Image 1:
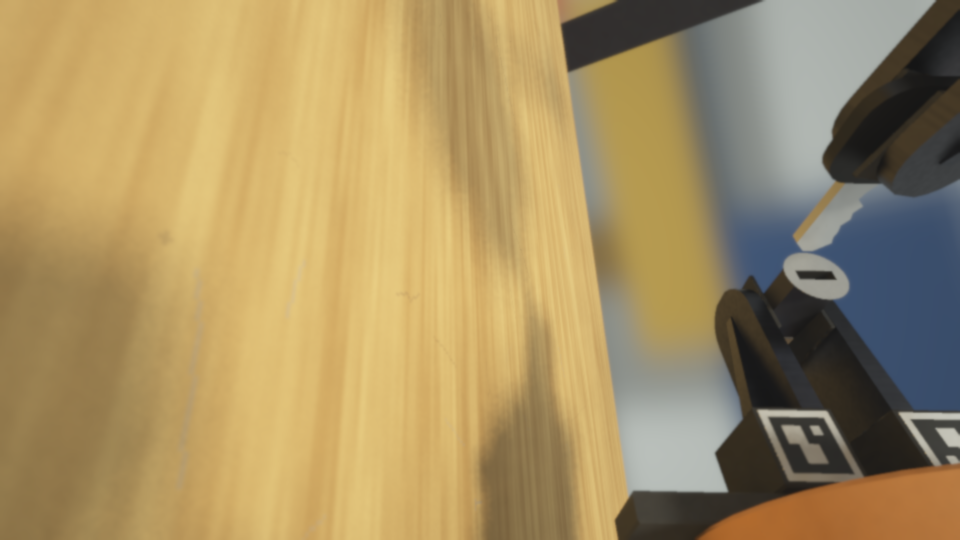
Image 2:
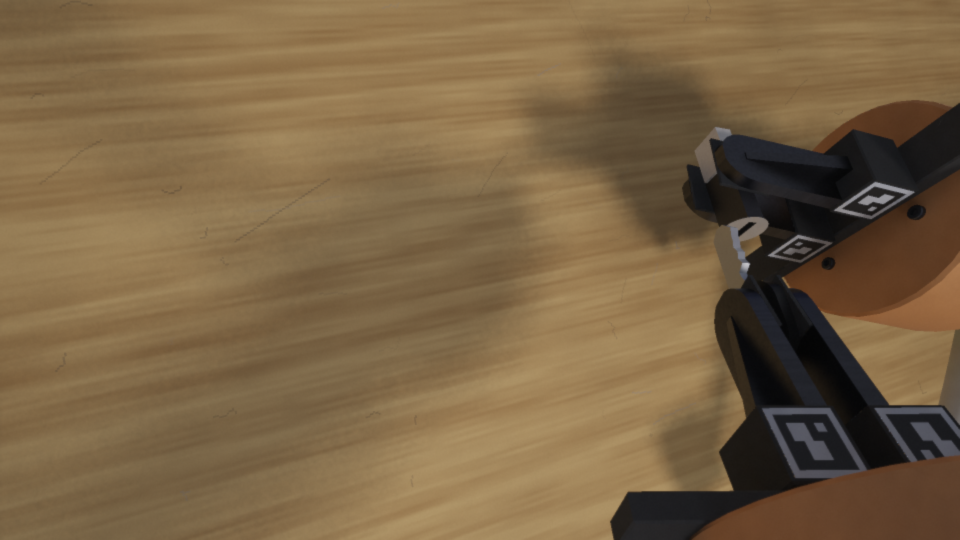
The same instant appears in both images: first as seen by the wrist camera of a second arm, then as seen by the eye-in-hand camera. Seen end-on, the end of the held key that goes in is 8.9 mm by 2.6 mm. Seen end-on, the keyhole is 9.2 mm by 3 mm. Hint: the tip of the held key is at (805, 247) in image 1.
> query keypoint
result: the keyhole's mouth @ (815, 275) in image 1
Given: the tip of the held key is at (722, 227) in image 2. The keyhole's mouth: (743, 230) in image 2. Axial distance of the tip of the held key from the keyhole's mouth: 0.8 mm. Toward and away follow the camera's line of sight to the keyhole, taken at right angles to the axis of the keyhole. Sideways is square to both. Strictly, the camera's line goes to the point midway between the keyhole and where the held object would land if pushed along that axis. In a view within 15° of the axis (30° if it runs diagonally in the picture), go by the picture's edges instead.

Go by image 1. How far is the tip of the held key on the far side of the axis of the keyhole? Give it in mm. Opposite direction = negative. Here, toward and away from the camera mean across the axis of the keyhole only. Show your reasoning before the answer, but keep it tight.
Image 1: tip at (805, 247), keyhole at (815, 275)
Image 2: tip at (722, 227), keyhole at (743, 230)
Let g be the gap along the axis, d the offset away from image 1's camera, and s the offset to the right in image 1
s ≈ -5.8 mm
In image 1 it looks 4.7 mm out along the axis: 0.78 g + 0.63 d + 0.02 s = 4.7
In image 2 it looks -2.7 mm out along the axis: 0.87 g - 0.49 d + 0.03 s = -2.7
Solving: g = 0.8 mm, d = 6.6 mm
Answer: 6.6

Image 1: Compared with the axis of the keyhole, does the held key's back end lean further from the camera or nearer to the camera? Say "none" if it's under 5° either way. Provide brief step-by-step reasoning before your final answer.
Tip at (805, 247)
30 mm back along its center line: (885, 152)
If it were straight, that would be at (883, 150)
The difference has a component of 1.4 px nearer to the camera
At about 2.6 px/mm, that's 1.4 / 2.6 = 0.5 mm
Its back end leans asin(0.5 / 30) = 1° that way, so its tip points further from the camera
Answer: none

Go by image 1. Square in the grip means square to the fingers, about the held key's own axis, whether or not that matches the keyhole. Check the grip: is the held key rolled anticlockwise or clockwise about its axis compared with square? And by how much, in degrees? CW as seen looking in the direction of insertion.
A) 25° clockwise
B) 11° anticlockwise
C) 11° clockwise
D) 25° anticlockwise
C

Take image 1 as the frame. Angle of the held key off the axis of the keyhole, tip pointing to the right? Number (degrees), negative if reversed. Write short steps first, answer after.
Tip at (805, 247)
30 mm back along its center line: (885, 152)
If it were straight, that would be at (883, 150)
The difference has a component of 2.9 px to the right
At about 5.6 px/mm, that's 2.9 / 5.6 = 0.5 mm
Its back end leans asin(0.5 / 30) = 1° that way, so its tip points to the left
Answer: -1
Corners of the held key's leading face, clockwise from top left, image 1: (798, 243), (808, 243), (812, 250), (802, 250)
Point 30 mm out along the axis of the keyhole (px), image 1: (900, 180)
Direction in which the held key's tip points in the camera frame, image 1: [0.00, 0.62, 0.79]
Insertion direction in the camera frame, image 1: [0.00, 0.64, 0.77]
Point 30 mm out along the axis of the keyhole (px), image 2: (772, 311)
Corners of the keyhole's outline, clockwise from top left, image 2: (730, 237), (749, 221), (756, 222), (737, 237)
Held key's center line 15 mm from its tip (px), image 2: (736, 267)
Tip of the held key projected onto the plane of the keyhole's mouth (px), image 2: (721, 225)
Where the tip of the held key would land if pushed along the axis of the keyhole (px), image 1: (803, 249)
